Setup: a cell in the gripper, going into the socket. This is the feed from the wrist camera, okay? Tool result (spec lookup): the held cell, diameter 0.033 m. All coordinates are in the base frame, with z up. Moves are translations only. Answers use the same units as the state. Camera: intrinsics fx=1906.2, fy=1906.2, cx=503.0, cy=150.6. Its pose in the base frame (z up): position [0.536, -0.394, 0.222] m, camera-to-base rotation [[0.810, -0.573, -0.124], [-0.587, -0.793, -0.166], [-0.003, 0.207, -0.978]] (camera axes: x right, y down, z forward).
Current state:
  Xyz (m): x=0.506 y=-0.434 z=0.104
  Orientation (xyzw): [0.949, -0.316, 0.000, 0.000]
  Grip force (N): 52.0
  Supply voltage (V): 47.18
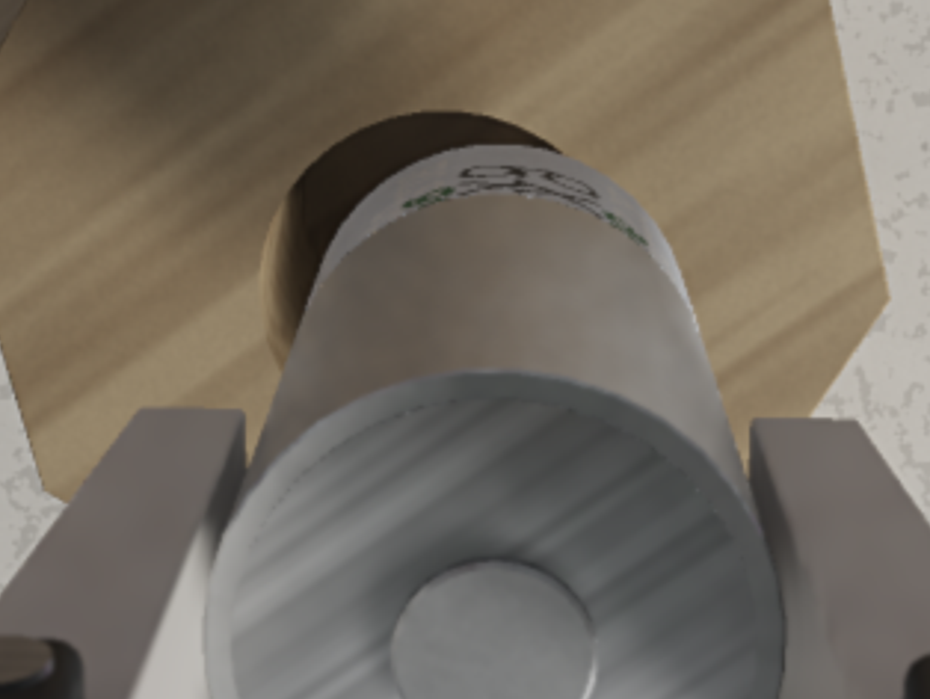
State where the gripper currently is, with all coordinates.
x=0.506 y=-0.434 z=0.104
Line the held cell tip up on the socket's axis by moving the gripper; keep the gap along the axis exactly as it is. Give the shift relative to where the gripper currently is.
x=-0.005 y=0.002 z=0.000
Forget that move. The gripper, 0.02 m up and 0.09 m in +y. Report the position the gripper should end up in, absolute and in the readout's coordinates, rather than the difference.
x=0.506 y=-0.344 z=0.124
